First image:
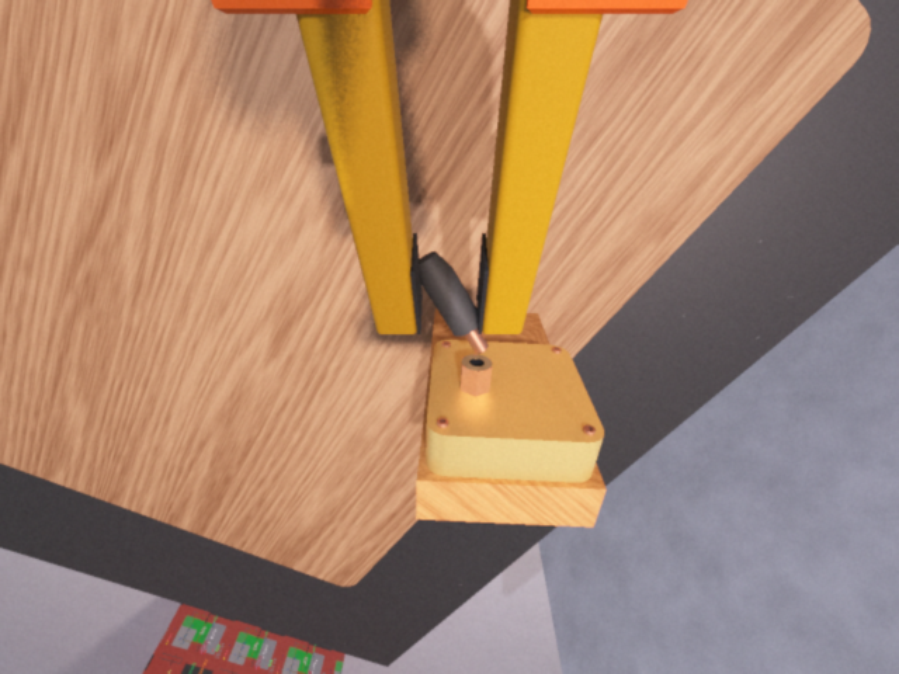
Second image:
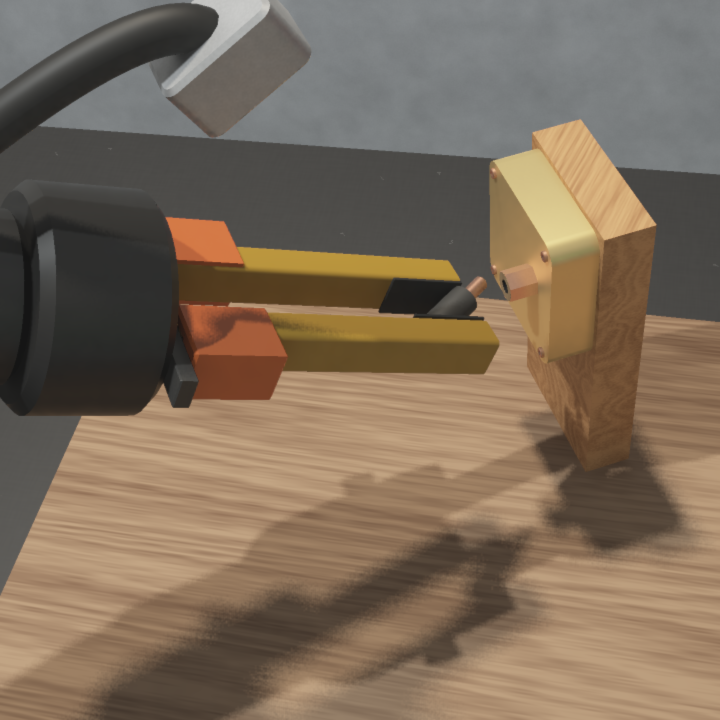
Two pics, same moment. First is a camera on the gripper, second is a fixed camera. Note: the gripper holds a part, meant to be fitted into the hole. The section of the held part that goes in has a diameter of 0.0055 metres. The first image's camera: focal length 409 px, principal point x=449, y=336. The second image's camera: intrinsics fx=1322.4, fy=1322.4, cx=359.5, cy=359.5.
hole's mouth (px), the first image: x=476, y=362
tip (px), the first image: x=482, y=349
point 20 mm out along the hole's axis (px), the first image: x=481, y=314
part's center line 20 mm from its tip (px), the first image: x=454, y=304
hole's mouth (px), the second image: x=505, y=286
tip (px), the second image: x=482, y=281
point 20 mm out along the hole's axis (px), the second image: x=455, y=301
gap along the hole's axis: 8.7 mm
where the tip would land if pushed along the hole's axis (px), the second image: x=504, y=275
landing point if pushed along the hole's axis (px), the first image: x=480, y=370
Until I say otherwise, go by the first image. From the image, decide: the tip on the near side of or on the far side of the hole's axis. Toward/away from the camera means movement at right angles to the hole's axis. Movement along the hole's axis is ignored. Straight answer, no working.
near side
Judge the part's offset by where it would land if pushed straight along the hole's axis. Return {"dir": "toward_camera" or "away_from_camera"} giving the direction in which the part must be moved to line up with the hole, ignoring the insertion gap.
{"dir": "away_from_camera"}
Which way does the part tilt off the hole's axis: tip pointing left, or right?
right
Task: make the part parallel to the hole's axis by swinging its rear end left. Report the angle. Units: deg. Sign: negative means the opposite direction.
-32
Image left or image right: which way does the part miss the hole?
Image right
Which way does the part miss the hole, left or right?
right
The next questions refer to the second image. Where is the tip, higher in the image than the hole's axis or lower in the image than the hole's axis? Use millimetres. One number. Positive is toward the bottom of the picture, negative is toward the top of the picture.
-4.3
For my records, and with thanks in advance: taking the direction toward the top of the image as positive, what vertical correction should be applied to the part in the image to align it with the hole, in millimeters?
-4.3 mm
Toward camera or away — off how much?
3.0 mm toward the camera.
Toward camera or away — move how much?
3.0 mm away from the camera.
